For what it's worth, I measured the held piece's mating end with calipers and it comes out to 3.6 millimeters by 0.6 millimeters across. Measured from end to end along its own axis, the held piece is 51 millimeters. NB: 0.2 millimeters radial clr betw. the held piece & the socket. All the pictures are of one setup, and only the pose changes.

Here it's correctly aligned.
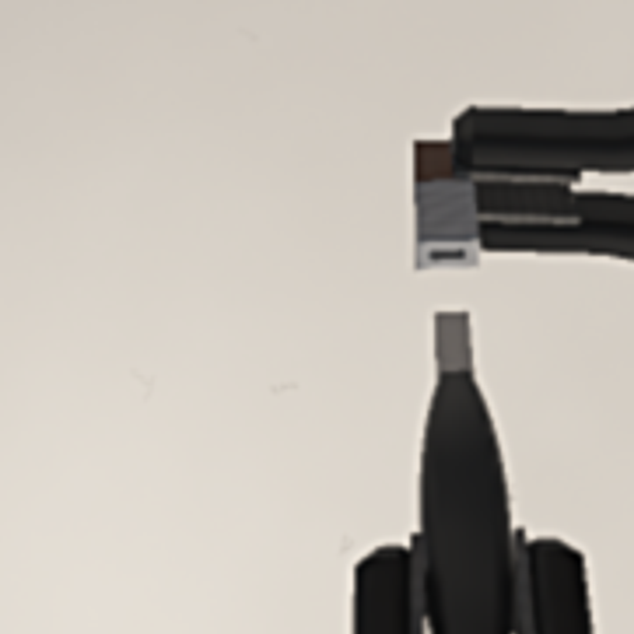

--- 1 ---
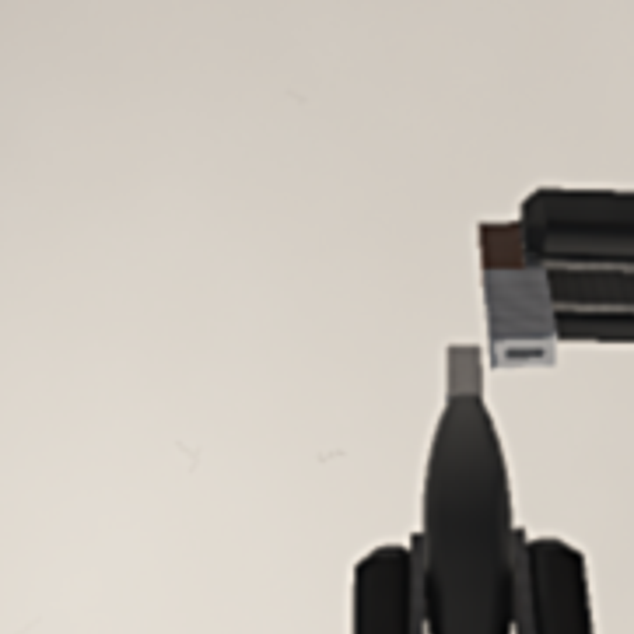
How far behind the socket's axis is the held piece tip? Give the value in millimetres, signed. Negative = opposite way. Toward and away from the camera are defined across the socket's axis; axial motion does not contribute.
-3.3
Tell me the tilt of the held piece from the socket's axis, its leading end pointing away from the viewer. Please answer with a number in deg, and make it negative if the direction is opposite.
+6
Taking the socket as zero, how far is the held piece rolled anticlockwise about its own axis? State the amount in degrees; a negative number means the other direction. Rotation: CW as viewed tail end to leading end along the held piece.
0
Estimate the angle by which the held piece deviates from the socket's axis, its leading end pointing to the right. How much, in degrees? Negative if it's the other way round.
+1
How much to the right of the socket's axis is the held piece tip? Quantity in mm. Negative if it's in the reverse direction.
-5.9
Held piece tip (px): (463, 348)
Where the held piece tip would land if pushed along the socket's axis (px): (462, 330)

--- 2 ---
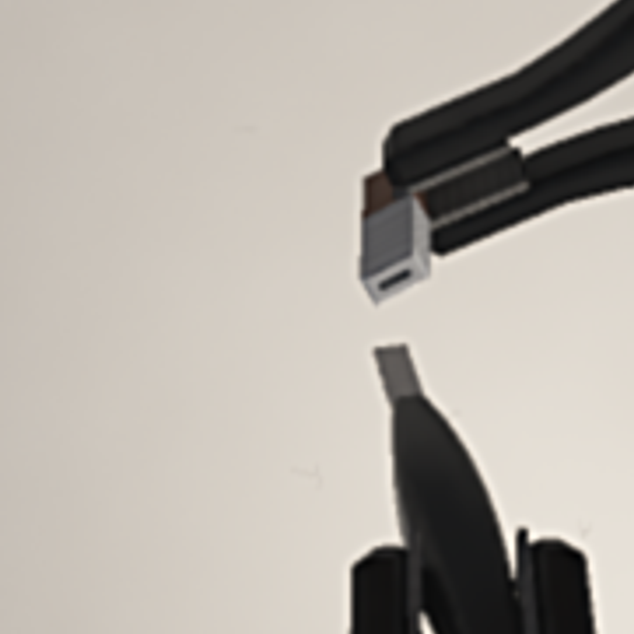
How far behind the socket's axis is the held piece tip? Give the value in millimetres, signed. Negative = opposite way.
-0.9
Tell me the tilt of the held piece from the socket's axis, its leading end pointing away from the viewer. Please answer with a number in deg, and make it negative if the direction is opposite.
+5
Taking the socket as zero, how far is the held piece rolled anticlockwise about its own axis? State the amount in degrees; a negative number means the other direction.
-27
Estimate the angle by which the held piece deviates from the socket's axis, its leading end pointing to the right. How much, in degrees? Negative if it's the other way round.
-9
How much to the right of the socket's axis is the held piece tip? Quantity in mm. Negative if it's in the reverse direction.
-0.5
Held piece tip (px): (389, 348)
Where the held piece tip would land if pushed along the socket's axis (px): (390, 272)

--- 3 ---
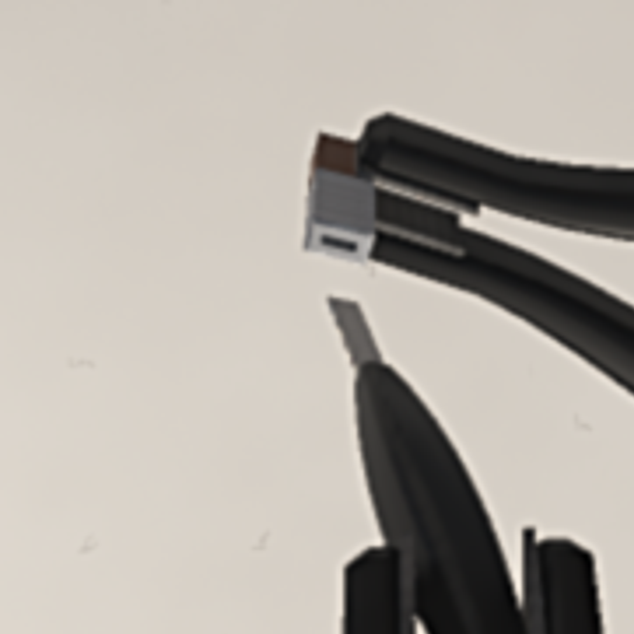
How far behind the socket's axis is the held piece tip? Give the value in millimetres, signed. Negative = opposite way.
+0.9
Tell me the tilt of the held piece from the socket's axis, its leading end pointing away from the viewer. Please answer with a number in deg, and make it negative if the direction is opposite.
-6
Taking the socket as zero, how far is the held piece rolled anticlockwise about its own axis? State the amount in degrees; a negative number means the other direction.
-6
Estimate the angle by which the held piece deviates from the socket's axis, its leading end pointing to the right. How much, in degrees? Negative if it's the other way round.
-15
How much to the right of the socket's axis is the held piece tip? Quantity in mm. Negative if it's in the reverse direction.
+0.6
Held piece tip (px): (342, 301)
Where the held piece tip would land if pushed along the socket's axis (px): (344, 252)

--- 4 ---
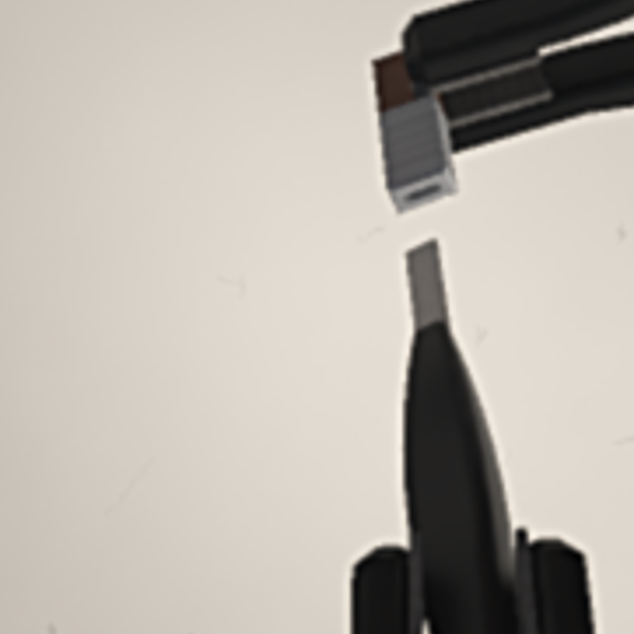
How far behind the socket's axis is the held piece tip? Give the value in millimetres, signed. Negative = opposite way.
-2.6
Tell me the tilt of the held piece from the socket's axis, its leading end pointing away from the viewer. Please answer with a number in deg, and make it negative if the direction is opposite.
0
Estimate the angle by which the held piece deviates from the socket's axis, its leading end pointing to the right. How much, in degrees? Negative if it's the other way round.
0
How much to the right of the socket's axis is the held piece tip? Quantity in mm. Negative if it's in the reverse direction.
-0.9
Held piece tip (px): (421, 246)
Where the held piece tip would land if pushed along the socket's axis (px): (411, 174)

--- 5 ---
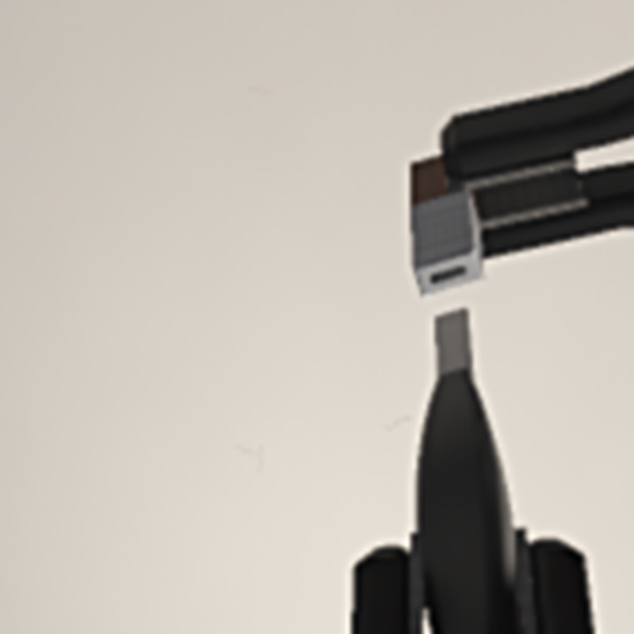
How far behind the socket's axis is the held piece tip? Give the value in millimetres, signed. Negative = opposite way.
+0.2
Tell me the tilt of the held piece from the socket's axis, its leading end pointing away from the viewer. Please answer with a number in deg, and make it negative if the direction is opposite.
0
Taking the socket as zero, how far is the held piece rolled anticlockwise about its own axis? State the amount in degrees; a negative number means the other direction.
0
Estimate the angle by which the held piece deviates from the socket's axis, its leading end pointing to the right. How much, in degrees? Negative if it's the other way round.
0
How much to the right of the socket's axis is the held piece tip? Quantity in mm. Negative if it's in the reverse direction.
0.0
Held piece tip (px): (451, 314)
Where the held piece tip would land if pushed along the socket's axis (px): (448, 276)

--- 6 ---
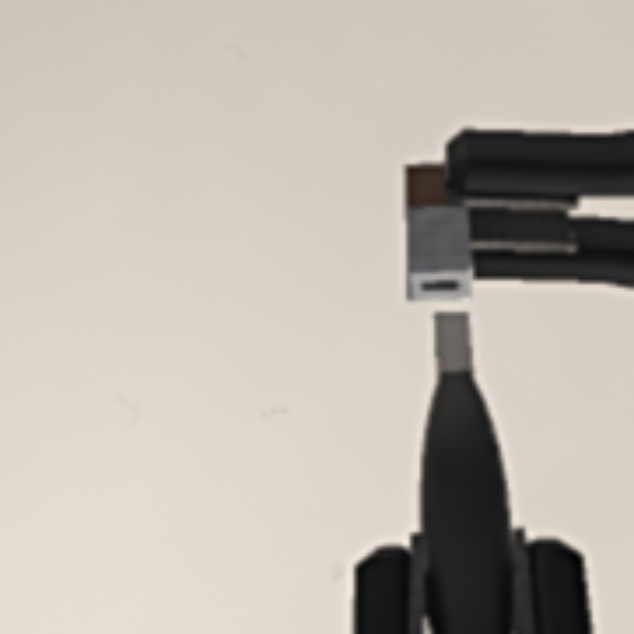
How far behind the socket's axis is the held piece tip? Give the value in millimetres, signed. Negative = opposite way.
+0.2
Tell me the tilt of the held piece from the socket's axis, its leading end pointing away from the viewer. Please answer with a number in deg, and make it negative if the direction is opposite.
0
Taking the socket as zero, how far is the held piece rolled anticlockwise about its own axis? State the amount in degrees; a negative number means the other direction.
-1
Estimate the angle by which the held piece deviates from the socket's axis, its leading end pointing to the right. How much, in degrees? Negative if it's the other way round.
0
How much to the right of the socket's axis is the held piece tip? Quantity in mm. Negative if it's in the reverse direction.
+1.0
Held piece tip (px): (451, 314)
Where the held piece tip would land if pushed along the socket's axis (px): (449, 287)

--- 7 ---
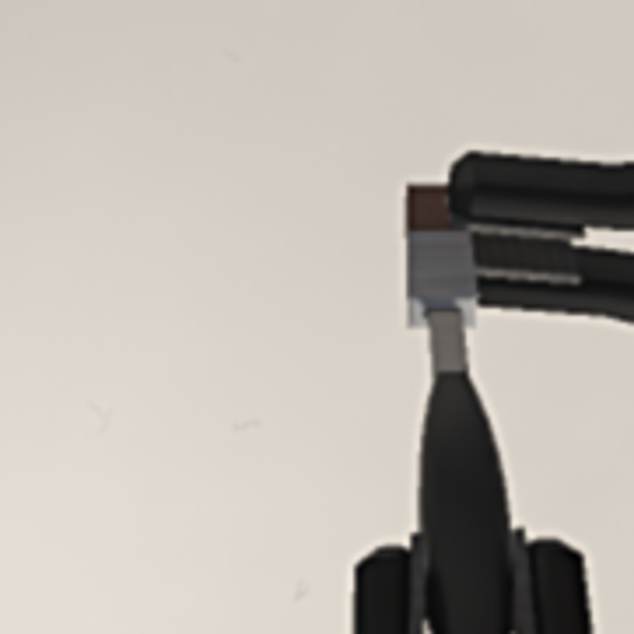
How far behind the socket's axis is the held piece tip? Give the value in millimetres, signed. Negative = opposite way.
0.0
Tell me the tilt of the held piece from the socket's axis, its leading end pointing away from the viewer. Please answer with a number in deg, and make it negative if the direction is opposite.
0
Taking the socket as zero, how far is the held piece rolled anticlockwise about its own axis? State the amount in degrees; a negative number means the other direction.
0
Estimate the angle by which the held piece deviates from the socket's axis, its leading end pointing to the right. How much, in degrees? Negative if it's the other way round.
-1
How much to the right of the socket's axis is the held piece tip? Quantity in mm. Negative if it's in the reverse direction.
+0.2
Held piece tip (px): (445, 314)
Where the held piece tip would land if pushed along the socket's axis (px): (445, 313)
